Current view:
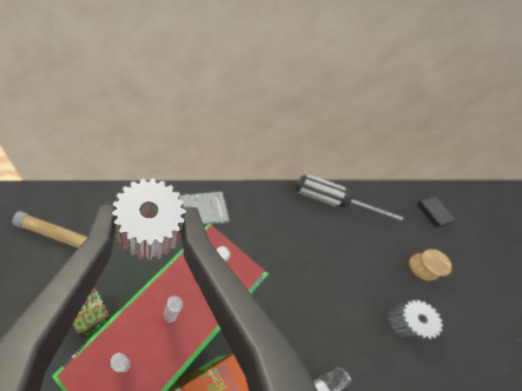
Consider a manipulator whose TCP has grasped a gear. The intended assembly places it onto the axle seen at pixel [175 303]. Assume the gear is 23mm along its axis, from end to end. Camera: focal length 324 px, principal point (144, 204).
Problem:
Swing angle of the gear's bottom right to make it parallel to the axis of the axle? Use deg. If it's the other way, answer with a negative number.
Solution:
0

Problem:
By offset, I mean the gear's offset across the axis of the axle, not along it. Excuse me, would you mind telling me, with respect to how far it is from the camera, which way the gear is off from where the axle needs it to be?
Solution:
Too far from the camera

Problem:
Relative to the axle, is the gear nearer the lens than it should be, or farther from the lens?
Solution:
Farther
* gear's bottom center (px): (148, 229)
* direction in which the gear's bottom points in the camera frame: [0.00, 0.46, 0.89]

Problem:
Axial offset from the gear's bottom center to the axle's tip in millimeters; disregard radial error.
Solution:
Hard to tell when looking along the axis: probably 14 to 33 mm. A look from the side would help.
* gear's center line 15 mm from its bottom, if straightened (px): (148, 217)
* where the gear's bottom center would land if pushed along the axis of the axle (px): (147, 247)
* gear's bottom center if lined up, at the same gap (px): (179, 292)
